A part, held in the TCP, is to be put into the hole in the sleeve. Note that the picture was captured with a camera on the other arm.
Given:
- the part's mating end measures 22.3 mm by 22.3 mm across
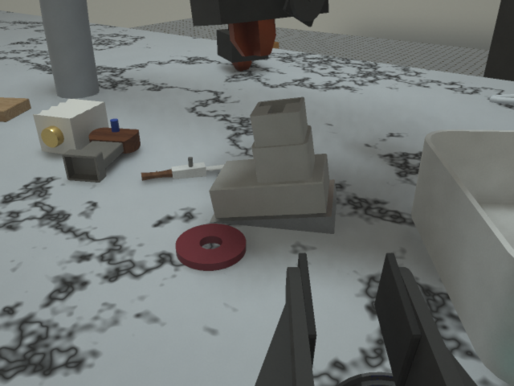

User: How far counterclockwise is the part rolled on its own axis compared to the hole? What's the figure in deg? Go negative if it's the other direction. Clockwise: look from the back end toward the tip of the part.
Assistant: 33
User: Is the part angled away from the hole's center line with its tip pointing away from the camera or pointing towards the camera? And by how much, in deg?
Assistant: 5° towards
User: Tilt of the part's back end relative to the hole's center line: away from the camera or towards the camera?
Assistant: away
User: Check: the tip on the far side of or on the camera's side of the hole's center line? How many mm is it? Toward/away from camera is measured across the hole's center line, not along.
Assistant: 9 mm to the camera's side
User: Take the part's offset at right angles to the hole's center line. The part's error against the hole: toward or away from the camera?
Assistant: Toward
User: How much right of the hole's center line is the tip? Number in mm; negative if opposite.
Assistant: -5
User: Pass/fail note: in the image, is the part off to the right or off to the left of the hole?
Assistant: Off to the left
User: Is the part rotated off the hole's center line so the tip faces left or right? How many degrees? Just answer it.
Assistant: 3° left
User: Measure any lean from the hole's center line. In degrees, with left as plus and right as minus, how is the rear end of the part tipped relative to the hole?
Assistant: -3°
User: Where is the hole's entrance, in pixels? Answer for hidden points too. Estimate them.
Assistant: (277, 106)
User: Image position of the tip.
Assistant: (260, 54)
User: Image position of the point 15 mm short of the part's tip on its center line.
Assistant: (257, 23)
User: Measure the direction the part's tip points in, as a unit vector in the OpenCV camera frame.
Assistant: [0.10, 0.93, 0.36]
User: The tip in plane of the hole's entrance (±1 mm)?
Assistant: no
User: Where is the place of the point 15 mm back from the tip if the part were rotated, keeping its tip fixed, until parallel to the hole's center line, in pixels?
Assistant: (255, 23)
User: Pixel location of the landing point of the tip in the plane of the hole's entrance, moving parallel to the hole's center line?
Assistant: (268, 112)
